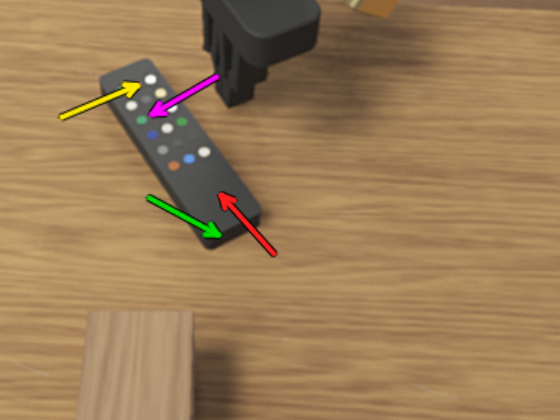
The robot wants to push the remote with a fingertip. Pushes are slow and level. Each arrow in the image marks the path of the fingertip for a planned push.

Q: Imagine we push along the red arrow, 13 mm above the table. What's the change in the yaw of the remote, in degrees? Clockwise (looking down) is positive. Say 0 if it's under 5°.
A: 0
